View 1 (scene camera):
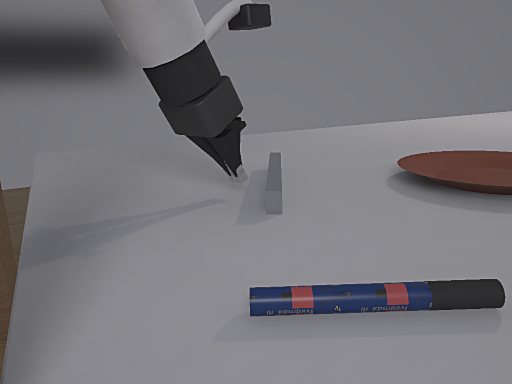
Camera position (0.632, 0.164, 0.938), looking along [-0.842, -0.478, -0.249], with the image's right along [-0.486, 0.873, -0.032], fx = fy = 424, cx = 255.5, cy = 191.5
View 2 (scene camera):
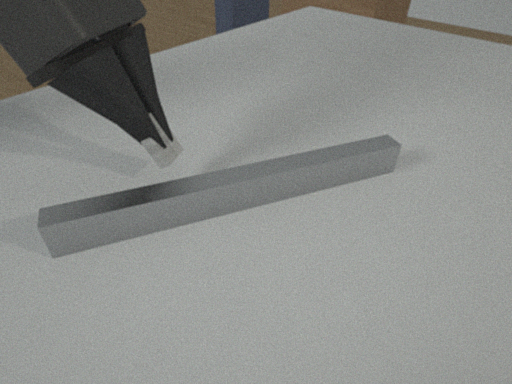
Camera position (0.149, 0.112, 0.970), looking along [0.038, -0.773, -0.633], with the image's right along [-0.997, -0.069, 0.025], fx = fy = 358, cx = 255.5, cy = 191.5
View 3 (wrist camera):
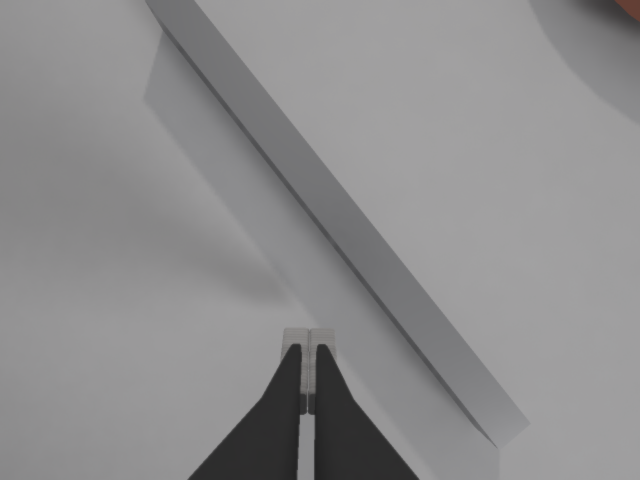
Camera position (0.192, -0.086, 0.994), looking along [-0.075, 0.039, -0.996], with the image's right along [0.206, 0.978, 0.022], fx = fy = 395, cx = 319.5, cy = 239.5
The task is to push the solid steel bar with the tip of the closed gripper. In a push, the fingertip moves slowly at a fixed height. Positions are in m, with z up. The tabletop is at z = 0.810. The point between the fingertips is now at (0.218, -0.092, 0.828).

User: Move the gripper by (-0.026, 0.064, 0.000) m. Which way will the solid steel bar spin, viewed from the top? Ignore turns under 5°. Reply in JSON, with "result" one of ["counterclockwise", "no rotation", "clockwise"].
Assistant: {"result": "counterclockwise"}

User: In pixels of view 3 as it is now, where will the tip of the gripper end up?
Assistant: (445, 245)

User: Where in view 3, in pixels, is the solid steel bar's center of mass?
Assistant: (328, 207)
